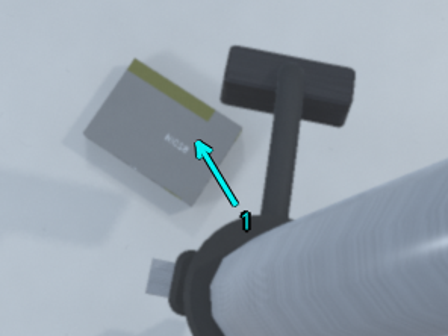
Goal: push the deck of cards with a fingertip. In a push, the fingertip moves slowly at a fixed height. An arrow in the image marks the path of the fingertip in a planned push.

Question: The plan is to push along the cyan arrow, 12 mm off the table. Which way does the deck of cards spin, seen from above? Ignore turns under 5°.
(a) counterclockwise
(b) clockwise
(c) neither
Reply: a
